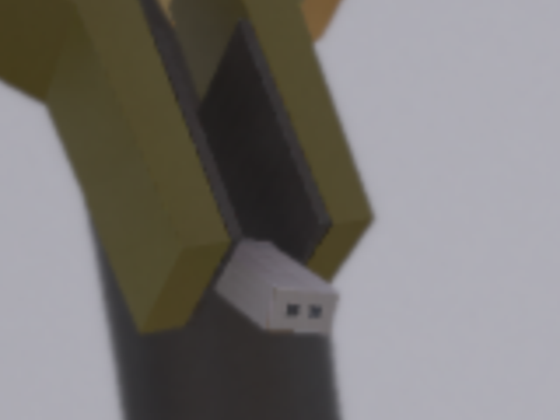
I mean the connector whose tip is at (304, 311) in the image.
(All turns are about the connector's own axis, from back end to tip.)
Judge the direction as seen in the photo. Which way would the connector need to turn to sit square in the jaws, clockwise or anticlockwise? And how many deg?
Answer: Anticlockwise, 14 degrees
